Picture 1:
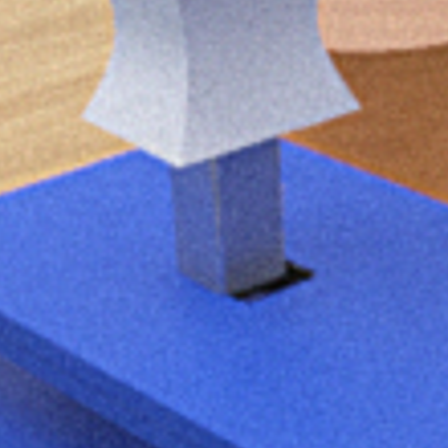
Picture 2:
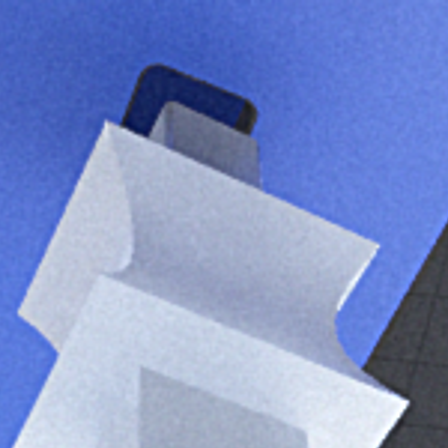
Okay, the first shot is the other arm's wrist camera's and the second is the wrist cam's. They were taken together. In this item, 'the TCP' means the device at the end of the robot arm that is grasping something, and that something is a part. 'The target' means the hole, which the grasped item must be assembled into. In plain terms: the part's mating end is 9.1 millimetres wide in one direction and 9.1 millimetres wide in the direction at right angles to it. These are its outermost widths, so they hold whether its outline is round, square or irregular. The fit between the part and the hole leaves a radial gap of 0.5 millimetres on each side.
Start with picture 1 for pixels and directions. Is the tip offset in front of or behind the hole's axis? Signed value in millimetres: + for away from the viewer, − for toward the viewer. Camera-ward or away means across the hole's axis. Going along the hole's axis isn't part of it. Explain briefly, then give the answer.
Picture 1: tip at [231, 272], hole at [253, 274]
Picture 2: tip at [192, 163], hole at [182, 137]
Let g be the gap along the axis, d the offset away from picture 1's camera, and s the offset to the right in picture 1
s ≈ -2.4 mm
In picture 1 it looks 0.3 mm out along the axis: 0.9 g + 0.43 d = 0.3
In picture 2 it looks 0.9 mm across the axis (right is positive): -0.87 d - 0.49 s = 0.9
Solving: g = 0.2 mm, d = 0.3 mm
=> 0.3
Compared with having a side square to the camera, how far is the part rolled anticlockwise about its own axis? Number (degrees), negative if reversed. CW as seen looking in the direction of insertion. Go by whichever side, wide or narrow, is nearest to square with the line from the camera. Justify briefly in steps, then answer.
Across its tip, its midline runs from [199, 284] to [262, 261]
Square to the camera, that would run from [192, 274] to [270, 270]
So it's rolled about 35° anticlockwise
=> 35
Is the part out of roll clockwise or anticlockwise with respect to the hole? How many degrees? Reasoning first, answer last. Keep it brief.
Across its tip, its midline runs from [199, 284] to [262, 261]
Matched to the hole, that would run from [201, 285] to [260, 260]
So it's rolled about 4° clockwise
=> clockwise, 4°
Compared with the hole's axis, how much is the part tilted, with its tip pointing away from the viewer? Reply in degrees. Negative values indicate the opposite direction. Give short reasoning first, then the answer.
Tip at [231, 272]
20 mm back along its center line: [221, 102]
If it were straight, that would be at [222, 101]
The difference has a component of 0.7 px toward the viewer
At about 3.34 px/mm, that's 0.7 / 3.34 = 0.2 mm
Its back end leans asin(0.2 / 20) = 1° that way, so its tip points away from the viewer
=> 1
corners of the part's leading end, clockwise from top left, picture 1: [177, 271], [239, 249], [285, 273], [222, 297]
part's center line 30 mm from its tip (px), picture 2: [198, 361]
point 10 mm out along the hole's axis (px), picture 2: [181, 196]
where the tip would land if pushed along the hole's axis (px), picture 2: [192, 161]
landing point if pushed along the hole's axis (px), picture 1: [231, 274]
